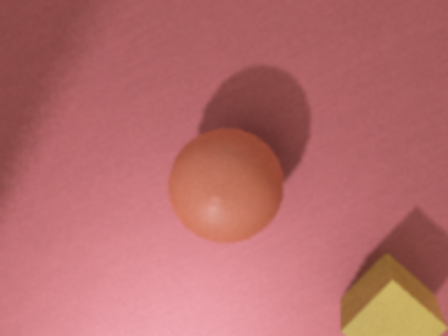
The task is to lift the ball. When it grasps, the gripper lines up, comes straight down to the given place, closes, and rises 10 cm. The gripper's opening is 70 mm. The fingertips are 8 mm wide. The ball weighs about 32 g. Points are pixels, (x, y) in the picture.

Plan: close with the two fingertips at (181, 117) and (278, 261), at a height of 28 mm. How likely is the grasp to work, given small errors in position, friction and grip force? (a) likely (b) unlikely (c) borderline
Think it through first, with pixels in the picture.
Way in: clear.
The fingers overlap it by 19 mm from their tips.
Width at the pads: 44 mm
Once gripped, the pads press on it about 10° from head-on.
Weight: about 32 g
Center of mass: (226, 185), 2 mm horizontally from the middle of where it's gripped
The pads can hold that.
Answer: a
